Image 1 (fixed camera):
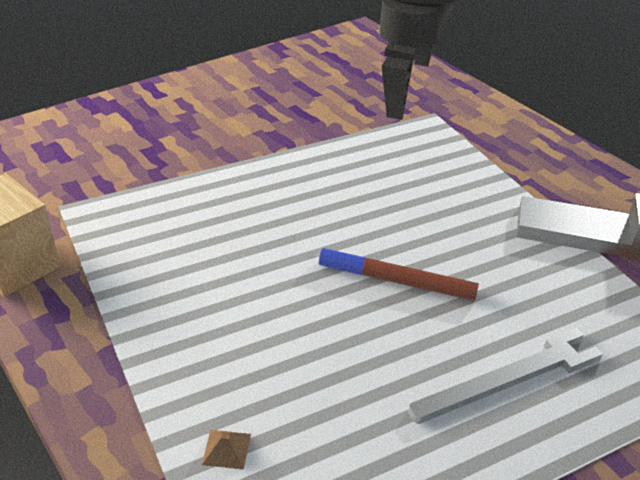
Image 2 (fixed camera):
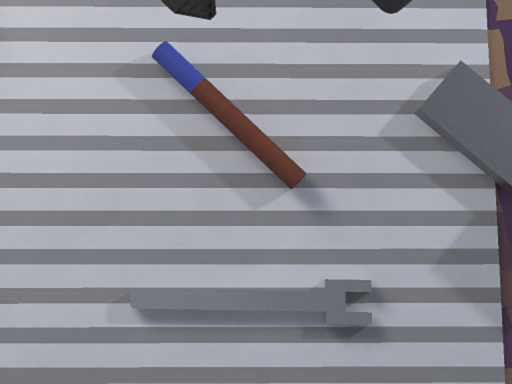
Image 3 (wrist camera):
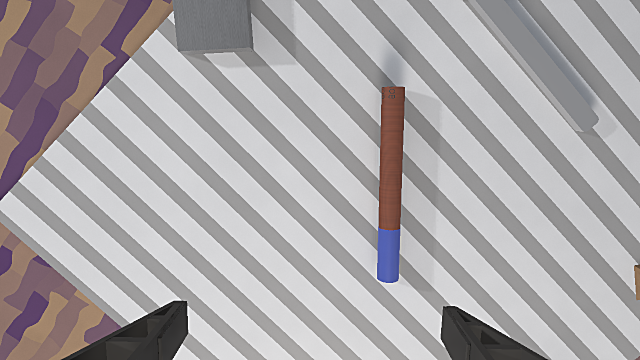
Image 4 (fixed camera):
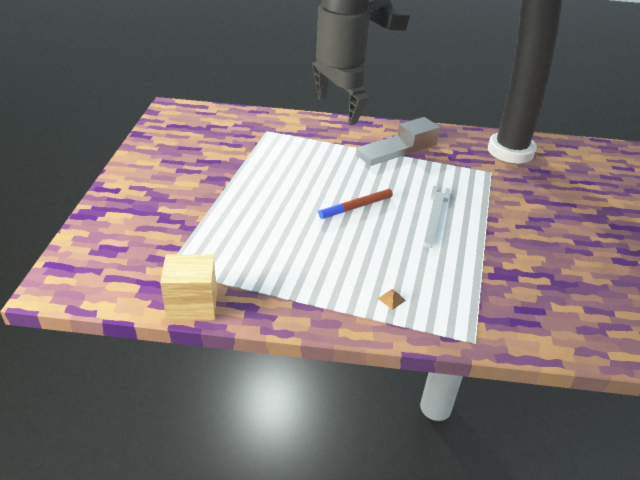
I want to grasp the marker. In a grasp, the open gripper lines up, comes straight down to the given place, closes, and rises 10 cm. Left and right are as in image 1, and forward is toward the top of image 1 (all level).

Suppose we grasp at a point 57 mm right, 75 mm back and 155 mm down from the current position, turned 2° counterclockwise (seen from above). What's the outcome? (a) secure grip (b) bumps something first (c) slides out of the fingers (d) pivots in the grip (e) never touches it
a
